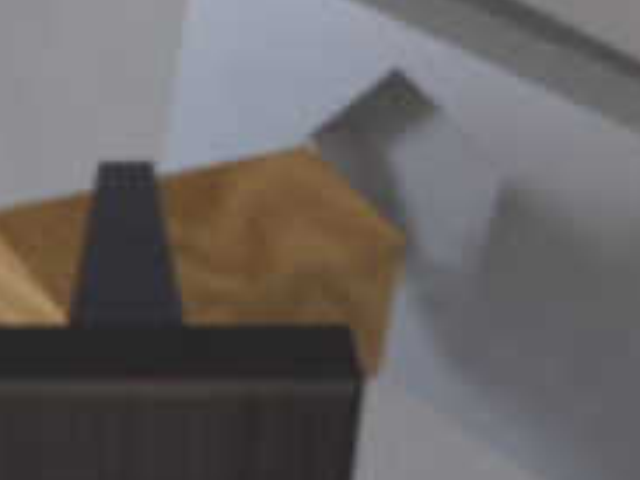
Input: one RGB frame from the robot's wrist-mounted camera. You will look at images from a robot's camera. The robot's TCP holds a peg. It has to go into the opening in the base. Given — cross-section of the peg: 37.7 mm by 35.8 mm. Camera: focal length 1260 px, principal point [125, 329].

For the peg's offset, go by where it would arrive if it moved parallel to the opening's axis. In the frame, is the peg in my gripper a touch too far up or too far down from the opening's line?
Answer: down
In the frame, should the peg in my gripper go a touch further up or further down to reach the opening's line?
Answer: up
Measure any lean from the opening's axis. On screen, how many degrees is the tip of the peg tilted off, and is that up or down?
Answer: 8°, down
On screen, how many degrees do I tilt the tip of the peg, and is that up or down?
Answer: 8°, up
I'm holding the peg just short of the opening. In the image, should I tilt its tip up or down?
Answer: Up
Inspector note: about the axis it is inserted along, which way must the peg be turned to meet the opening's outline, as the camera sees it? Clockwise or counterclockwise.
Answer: clockwise
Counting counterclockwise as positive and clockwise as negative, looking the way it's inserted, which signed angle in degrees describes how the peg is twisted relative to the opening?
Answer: 8°
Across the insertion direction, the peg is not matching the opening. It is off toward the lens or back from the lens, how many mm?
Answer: Back from the lens, 3.0 mm.
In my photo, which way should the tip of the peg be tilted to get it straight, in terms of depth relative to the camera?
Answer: Away from the camera
